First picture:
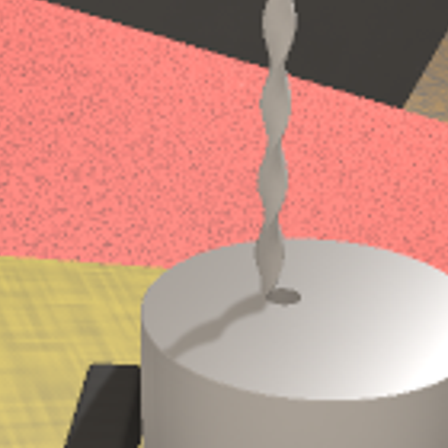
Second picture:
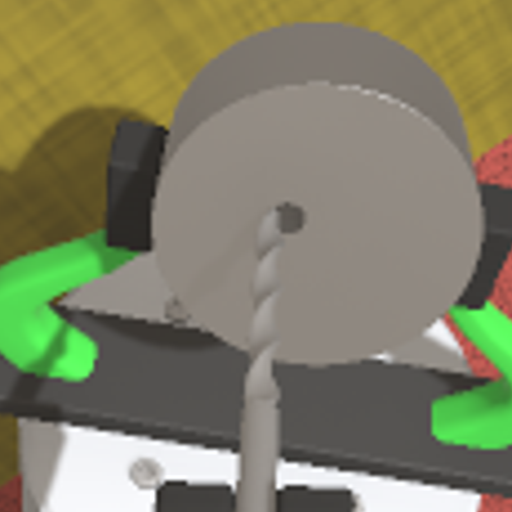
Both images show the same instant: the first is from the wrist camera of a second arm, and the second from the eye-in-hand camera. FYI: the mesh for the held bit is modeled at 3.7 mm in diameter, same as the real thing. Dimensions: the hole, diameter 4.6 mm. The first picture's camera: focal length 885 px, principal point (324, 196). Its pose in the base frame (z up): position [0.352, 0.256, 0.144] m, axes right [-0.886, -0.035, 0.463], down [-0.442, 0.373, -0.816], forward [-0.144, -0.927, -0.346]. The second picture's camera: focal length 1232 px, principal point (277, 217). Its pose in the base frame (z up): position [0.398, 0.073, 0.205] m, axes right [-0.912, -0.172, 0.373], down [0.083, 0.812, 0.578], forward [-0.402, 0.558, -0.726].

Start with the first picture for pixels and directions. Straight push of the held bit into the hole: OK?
Not yet. Move the held bit 1.9 mm to the right. Then slide it straight in.

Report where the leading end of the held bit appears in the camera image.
(267, 287)

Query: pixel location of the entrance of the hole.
(283, 296)

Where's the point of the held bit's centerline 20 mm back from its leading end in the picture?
(274, 131)

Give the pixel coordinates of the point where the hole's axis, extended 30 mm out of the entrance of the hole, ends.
(295, 56)

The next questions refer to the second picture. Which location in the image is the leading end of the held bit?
(271, 221)

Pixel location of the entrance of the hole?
(287, 218)

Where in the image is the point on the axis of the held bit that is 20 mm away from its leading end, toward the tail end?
(266, 318)

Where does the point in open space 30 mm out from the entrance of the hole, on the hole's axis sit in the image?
(281, 372)

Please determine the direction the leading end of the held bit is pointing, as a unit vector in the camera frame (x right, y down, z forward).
[0.03, -0.53, 0.85]

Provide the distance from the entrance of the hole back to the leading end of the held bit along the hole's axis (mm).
1.1

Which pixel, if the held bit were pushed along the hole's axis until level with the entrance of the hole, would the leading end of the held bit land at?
(272, 216)

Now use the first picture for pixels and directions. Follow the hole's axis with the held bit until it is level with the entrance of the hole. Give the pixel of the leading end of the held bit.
(267, 295)

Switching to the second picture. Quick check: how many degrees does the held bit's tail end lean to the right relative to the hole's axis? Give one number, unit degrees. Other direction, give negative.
0
